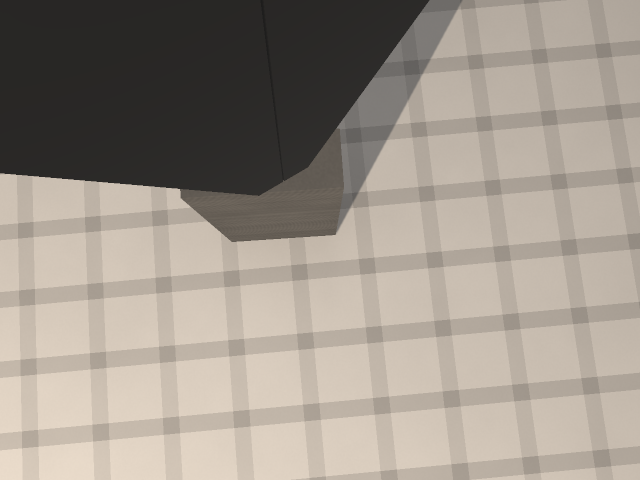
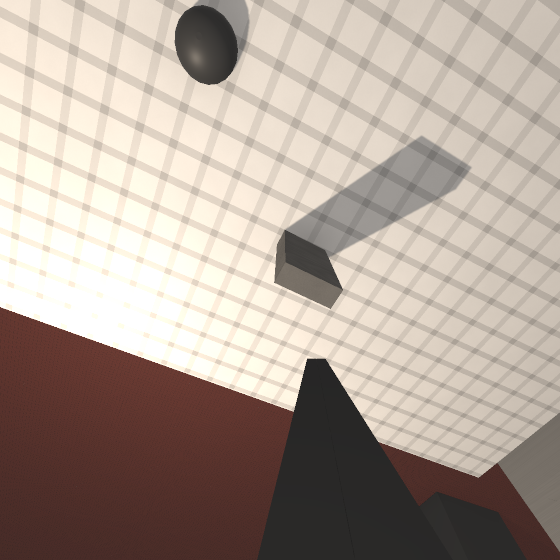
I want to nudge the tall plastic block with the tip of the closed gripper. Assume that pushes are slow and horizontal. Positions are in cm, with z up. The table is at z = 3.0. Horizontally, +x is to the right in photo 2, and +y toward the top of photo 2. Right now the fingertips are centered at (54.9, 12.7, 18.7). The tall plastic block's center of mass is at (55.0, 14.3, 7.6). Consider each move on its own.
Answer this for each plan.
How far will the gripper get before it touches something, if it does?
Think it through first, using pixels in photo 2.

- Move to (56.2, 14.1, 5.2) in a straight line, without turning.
Path of the gripper's tip: (315, 370) to (315, 256)
Height above the table: 15.7 cm to 2.2 cm
After 6.7 cm, a finger hits the tall plastic block at (315, 288).
Answer: About 6.7 cm

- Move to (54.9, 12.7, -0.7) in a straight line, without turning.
Path of the gripper's tip: (315, 370) to (297, 250)
Height above the table: 15.7 cm to -3.7 cm
After 6.6 cm, a finger hits the tall plastic block at (306, 297).
Answer: About 6.6 cm

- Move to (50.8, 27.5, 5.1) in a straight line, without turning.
Path of the gripper's tip: (315, 370) to (250, 83)
Height above the table: 15.7 cm to 2.1 cm
Nothing is in the way.
Answer: All the way
